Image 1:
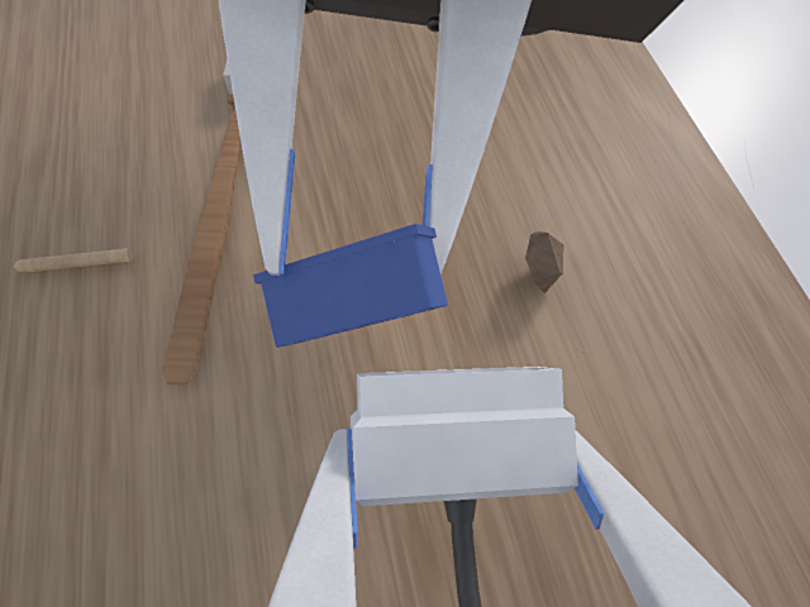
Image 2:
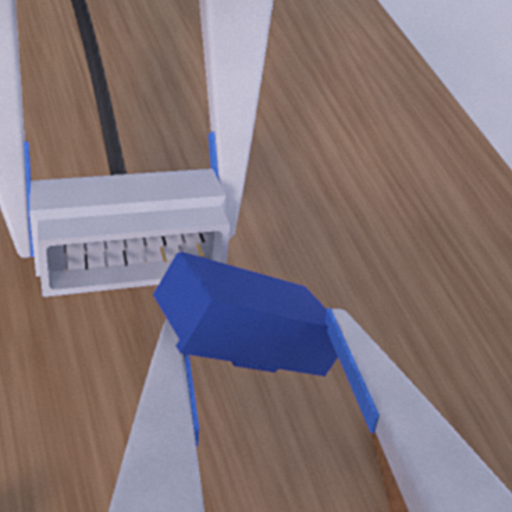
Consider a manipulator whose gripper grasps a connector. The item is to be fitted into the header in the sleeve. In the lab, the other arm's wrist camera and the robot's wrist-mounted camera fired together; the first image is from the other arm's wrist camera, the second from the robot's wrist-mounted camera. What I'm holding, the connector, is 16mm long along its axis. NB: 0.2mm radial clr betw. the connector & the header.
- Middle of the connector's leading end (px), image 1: (360, 327)
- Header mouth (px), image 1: (455, 371)
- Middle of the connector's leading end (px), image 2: (234, 290)
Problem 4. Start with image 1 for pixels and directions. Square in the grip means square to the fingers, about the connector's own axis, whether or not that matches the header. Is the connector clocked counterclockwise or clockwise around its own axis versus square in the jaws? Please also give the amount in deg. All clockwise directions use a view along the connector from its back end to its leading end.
Clockwise, 29 degrees
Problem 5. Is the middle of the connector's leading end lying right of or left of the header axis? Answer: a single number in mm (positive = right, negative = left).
-19.3
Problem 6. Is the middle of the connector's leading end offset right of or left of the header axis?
Left
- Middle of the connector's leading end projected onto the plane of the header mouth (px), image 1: (361, 373)
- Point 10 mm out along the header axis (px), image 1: (453, 322)
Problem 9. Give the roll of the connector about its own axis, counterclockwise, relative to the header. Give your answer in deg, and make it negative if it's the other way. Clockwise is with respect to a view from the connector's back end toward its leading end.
-30
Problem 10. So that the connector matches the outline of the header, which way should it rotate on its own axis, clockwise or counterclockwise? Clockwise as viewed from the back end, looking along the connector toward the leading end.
Counterclockwise
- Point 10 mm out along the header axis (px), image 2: (143, 289)
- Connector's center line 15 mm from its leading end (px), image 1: (344, 257)
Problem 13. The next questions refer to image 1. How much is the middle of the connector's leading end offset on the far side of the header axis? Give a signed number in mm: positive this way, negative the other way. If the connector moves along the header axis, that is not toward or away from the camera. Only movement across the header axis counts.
0.6
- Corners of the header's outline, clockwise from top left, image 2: (45, 246), (222, 230), (219, 272), (49, 290)
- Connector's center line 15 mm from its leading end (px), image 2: (271, 337)
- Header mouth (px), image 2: (137, 260)
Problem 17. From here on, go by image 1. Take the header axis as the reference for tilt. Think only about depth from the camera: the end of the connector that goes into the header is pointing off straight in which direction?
Away from the camera
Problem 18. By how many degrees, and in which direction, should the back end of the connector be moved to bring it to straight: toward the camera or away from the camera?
2°, away from the camera
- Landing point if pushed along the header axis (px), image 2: (223, 263)
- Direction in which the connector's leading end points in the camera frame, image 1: [0.24, 0.97, -0.04]
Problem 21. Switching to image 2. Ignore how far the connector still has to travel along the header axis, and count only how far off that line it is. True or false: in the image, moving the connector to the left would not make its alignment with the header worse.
True
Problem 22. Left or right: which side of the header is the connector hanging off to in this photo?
right
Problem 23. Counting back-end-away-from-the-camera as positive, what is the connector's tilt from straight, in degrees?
3 degrees
